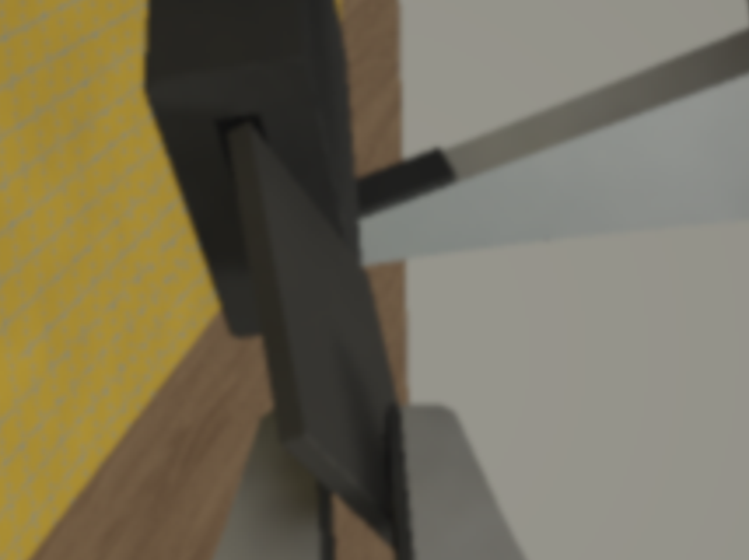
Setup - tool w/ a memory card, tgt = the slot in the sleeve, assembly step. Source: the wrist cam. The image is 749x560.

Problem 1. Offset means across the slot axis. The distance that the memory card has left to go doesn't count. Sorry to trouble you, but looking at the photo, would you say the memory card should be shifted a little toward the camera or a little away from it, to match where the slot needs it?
away

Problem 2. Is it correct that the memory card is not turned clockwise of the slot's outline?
Yes

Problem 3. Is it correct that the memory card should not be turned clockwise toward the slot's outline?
No

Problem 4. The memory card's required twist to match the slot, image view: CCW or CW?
CW

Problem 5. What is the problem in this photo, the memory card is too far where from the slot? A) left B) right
B

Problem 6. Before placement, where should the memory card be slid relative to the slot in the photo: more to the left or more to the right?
It should be slid more to the left.

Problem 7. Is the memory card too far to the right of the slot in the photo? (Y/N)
Y

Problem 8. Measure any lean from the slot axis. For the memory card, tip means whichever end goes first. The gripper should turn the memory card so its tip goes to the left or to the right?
So the tip goes to the right.

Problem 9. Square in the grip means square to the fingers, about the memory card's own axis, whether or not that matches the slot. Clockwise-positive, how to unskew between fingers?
+27°
